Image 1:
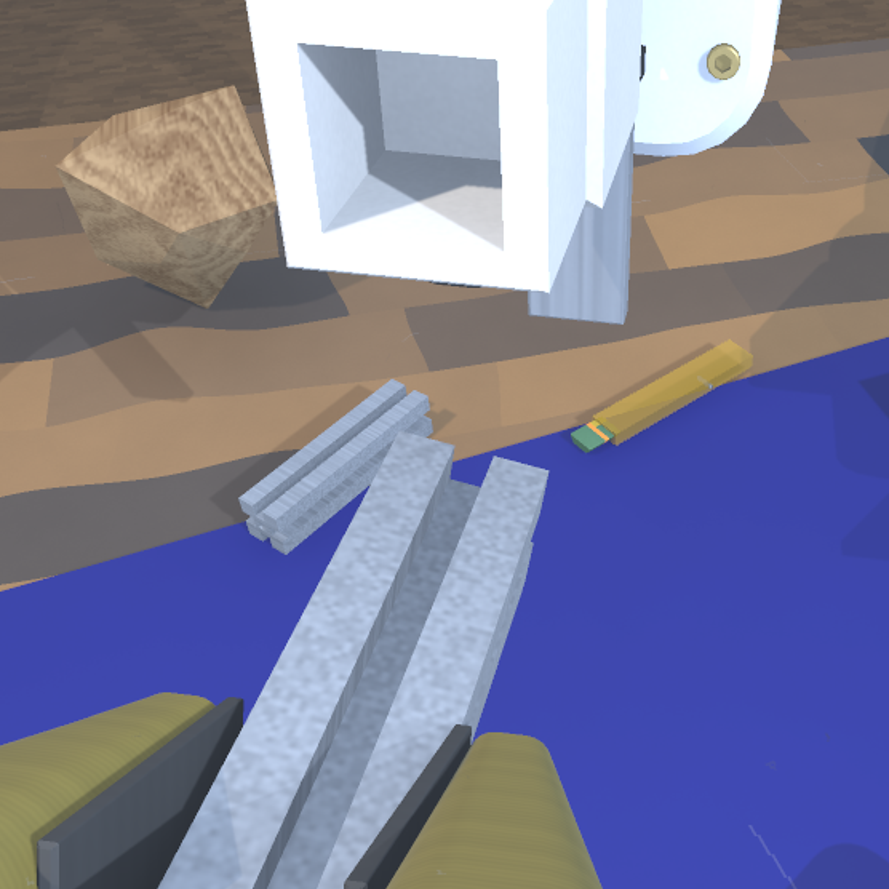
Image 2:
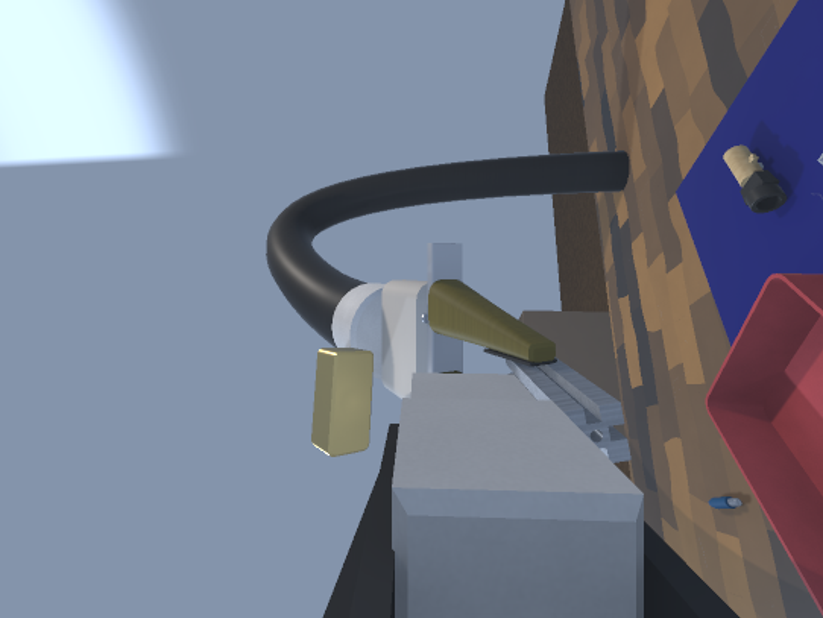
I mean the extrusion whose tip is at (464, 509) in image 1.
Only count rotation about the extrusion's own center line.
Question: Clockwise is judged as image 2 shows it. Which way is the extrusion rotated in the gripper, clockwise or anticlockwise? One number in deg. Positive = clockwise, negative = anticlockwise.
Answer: -10

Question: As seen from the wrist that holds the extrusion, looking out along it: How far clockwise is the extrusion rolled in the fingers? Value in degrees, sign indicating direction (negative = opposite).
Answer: 10

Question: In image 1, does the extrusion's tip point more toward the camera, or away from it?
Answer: Away
